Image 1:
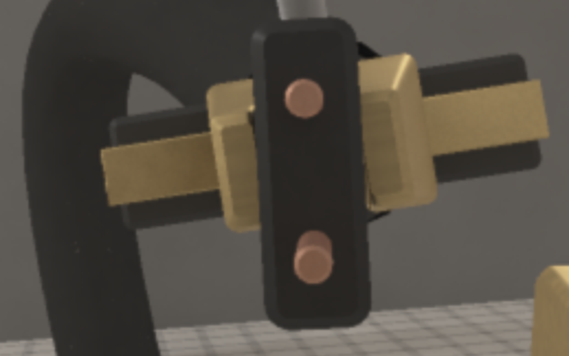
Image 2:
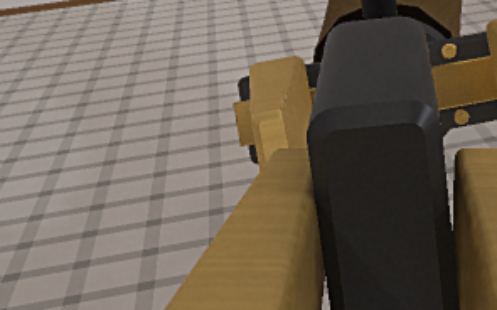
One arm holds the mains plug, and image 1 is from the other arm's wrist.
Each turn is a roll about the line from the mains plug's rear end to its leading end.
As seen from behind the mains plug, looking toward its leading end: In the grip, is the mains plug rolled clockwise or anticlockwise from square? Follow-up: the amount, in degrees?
6° anticlockwise

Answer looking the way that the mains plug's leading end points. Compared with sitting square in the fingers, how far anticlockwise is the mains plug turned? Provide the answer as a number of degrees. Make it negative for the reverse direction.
+6

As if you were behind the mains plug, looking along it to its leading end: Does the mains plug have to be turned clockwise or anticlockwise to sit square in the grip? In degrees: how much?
6° clockwise

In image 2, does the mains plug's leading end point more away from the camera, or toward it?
Away

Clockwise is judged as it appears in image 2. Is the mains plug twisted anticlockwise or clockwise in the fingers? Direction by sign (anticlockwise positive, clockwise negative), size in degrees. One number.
+6
